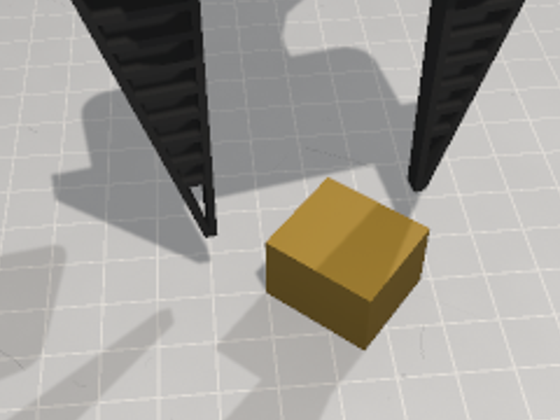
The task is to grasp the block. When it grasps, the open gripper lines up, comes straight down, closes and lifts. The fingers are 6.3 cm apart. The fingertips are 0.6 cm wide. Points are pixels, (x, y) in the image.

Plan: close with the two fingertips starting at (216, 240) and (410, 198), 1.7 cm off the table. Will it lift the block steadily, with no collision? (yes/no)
no
